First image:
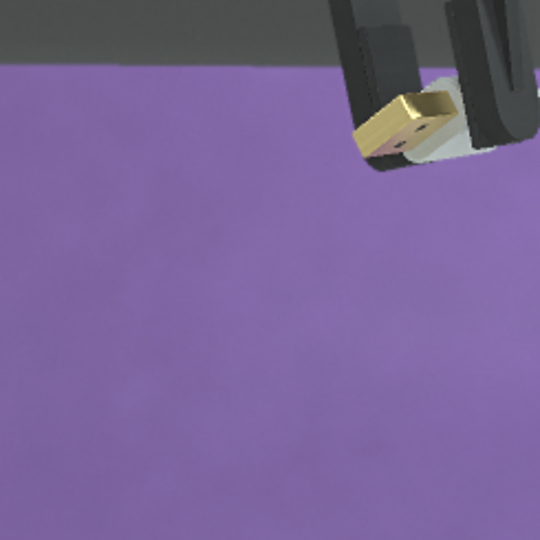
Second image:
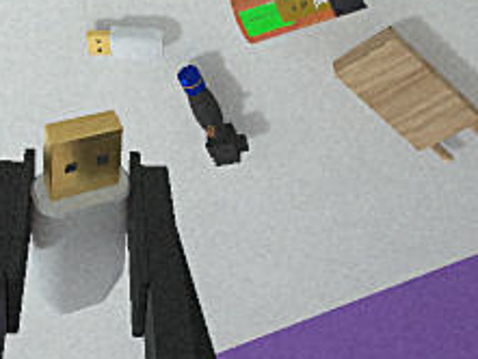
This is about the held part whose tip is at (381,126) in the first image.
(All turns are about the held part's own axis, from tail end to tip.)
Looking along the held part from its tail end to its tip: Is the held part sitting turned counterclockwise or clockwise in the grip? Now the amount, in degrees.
20° clockwise
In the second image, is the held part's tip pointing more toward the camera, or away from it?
toward
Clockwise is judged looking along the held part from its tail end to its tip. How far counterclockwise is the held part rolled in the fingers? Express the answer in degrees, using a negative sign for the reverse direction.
-20
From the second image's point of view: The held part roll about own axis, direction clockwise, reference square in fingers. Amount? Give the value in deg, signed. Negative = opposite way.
-20
